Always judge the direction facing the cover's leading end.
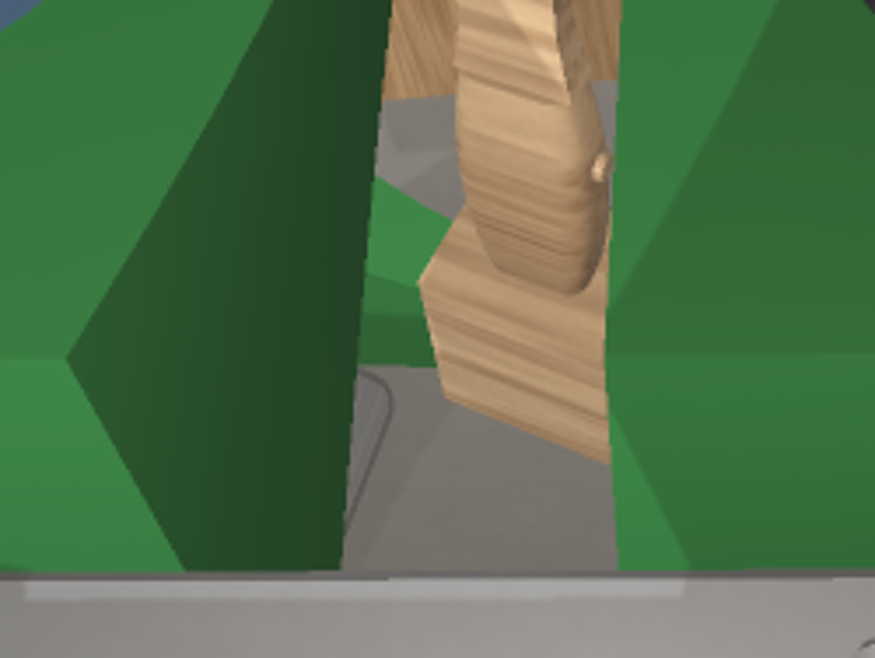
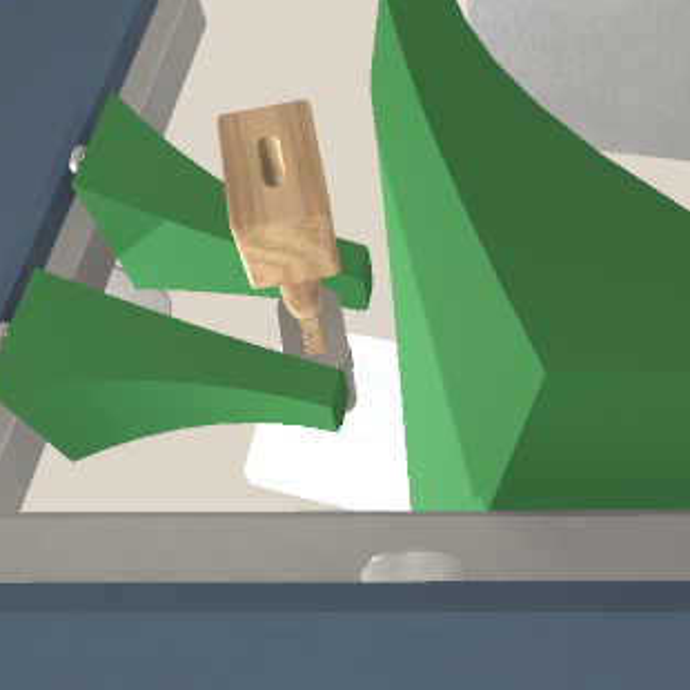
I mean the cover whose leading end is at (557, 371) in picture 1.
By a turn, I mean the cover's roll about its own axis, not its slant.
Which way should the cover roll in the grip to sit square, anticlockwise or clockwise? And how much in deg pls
Clockwise, 23°
